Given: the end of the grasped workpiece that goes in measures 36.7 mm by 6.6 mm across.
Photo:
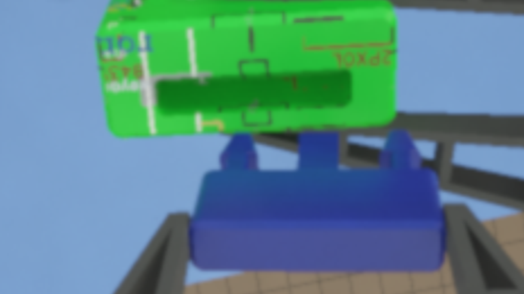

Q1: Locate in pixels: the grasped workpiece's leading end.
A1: (319, 147)
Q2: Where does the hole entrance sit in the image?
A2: (253, 92)
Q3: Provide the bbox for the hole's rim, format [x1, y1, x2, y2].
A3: [153, 67, 352, 116]
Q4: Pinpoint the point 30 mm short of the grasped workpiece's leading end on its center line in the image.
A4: (316, 228)
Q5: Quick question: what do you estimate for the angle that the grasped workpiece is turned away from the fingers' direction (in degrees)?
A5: 2.3°
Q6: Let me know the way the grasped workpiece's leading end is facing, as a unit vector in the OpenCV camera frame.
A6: [0.11, -0.51, 0.85]
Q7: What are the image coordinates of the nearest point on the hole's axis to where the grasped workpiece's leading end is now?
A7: (253, 106)
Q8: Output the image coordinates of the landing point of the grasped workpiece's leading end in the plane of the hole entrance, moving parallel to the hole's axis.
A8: (317, 132)
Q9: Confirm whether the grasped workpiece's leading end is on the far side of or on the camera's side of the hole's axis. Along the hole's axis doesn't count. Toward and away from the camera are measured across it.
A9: Far side
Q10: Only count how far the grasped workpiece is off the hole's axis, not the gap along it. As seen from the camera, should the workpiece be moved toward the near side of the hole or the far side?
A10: near
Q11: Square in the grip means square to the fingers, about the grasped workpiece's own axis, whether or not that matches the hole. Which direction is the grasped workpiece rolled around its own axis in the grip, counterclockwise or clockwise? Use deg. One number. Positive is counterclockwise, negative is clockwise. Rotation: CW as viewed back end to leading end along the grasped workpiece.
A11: -0.7
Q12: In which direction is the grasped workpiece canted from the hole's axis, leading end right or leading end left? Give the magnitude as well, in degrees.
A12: Right, 4.3°
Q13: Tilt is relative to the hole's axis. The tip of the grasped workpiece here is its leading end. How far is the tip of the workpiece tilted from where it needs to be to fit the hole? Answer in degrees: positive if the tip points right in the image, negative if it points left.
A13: +4.3°
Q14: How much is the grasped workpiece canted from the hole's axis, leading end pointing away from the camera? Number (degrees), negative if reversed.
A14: 0.0
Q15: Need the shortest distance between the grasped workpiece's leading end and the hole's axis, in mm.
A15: 15.2 mm
